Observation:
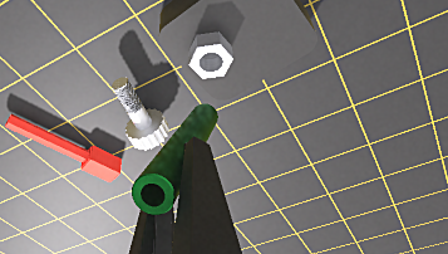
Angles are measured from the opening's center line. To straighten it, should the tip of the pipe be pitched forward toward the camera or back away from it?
The tip should be pitched forward toward the camera.

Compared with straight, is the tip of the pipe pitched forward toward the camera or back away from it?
The tip is pitched back away from the camera.

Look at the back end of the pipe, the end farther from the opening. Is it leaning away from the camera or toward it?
Toward it

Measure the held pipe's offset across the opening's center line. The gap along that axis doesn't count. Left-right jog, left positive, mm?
-4.4 mm

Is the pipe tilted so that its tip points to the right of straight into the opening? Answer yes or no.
yes

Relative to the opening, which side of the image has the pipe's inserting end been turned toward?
Right

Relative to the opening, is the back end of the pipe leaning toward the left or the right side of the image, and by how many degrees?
Toward the left side, 9 degrees
